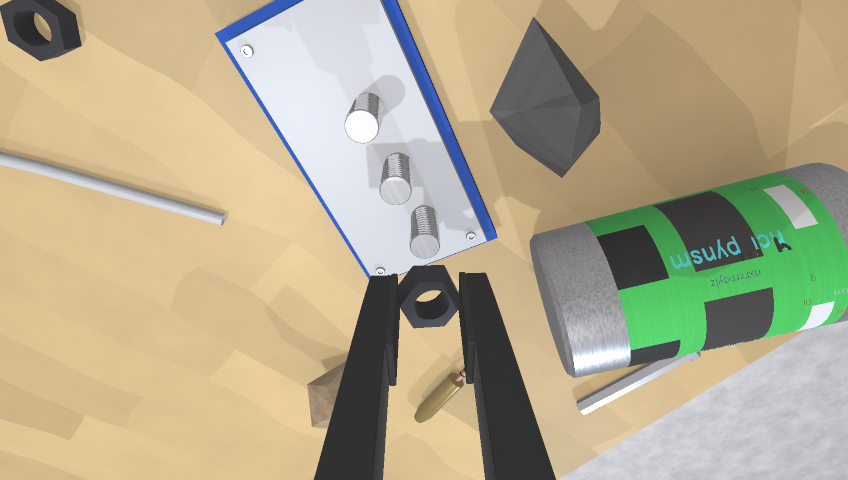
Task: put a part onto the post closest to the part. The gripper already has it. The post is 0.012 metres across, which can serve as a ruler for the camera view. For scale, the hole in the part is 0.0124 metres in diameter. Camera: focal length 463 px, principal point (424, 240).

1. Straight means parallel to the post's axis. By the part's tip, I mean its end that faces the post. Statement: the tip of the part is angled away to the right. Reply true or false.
false
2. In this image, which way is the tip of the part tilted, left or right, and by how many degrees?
Left, 11 degrees
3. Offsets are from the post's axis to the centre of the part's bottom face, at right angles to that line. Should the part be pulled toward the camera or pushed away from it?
pulled
